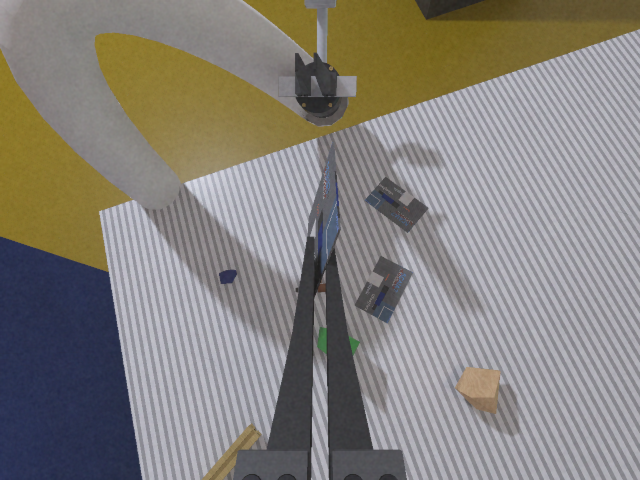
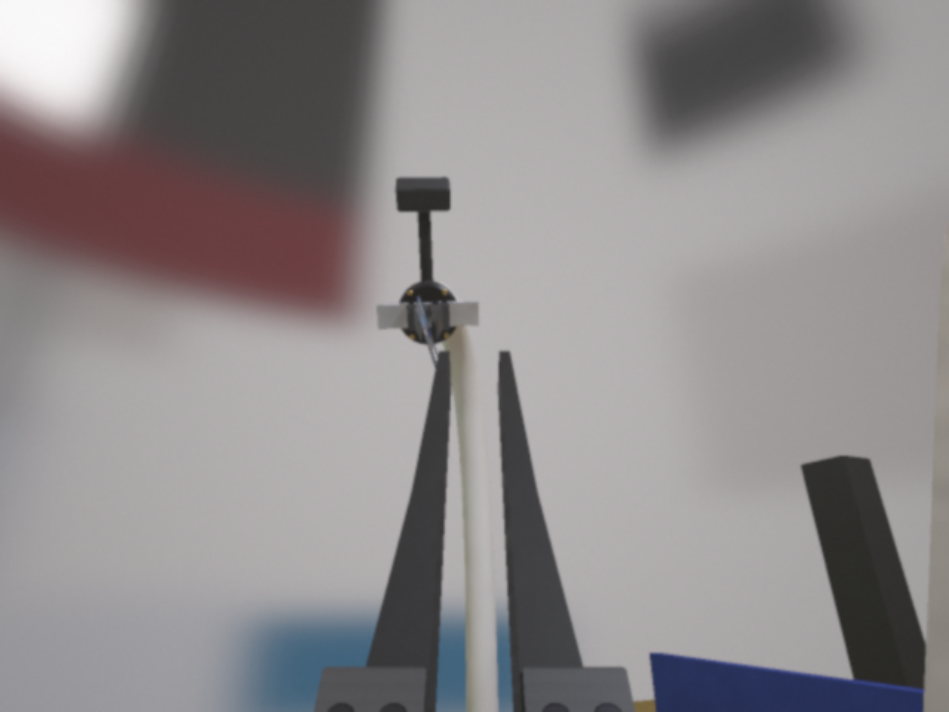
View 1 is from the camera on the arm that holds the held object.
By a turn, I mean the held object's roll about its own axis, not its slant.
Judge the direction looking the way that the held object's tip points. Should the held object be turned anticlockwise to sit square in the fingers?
yes
